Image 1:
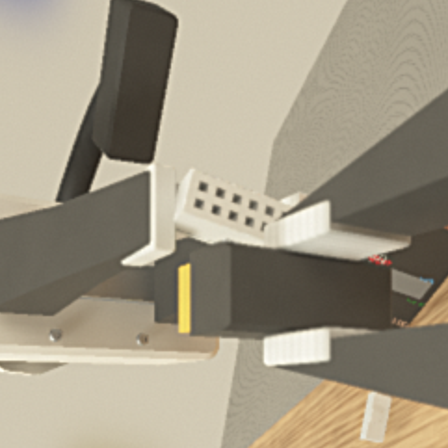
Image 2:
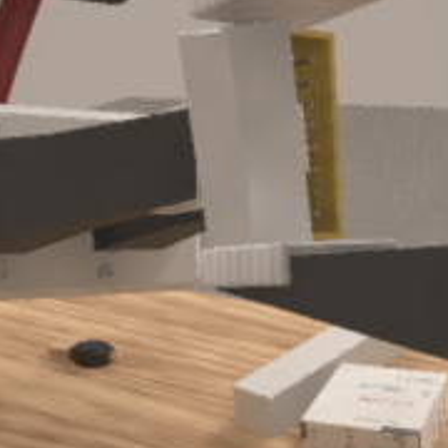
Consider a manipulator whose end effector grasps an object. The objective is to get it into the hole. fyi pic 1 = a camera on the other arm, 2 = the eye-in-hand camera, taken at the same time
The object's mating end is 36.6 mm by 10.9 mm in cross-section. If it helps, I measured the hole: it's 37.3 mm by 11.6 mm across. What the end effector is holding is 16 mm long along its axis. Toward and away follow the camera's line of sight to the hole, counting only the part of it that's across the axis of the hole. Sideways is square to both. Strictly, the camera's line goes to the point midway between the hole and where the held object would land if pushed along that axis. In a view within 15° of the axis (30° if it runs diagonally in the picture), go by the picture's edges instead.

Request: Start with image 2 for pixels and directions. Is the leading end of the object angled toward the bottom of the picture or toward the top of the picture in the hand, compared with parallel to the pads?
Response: Up

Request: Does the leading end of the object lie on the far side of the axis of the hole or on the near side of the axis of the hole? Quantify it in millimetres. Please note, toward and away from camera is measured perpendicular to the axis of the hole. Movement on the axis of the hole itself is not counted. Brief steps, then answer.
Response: Image 2: leading end at (220, 140), hole at (309, 134)
Image 1: leading end at (259, 216), hole at (258, 306)
Let g be the gap along the axis, d the offset away from image 2's camera, and s the offset downward in image 2
s ≈ -2.9 mm
In image 2 it looks -15.1 mm out along the axis: 0.62 g + 0.78 d + 0.01 s = -15.1
In image 1 it looks -21.0 mm across the axis (down is positive): 0.88 d + 0.48 s = -21.0
Solving: g = 3.7 mm, d = -22.3 mm
So: Near side, 22.3 mm

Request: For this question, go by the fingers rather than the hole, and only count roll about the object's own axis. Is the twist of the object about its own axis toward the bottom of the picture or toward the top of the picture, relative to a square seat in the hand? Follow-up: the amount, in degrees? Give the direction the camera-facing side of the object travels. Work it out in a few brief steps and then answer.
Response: Across its leading end, its midline runs from (205, 30) to (234, 242)
Square in the fingers, that would run from (227, 30) to (214, 245)
So it's rolled about 13° toward the bottom of the picture
So: Down, 13°

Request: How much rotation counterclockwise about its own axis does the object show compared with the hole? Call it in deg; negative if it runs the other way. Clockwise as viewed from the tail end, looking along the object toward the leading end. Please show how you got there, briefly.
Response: Across its leading end, its midline runs from (205, 30) to (234, 242)
Matched to the hole, that would run from (226, 30) to (214, 245)
So it's rolled about 13° counterclockwise
So: 13

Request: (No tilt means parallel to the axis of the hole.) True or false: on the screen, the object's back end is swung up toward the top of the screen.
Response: False

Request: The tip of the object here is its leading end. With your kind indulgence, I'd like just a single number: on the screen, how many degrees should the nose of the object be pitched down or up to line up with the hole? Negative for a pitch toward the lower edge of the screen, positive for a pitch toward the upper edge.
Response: -11°
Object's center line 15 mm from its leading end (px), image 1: (241, 230)
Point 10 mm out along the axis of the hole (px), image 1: (237, 311)
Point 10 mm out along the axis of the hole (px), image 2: (343, 126)
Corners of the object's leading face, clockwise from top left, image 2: (176, 34), (232, 26), (259, 235), (208, 250)
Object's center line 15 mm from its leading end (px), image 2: (270, 146)
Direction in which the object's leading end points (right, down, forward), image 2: [-0.58, -0.20, 0.79]
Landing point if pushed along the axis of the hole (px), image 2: (208, 143)
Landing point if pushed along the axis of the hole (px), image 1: (268, 212)
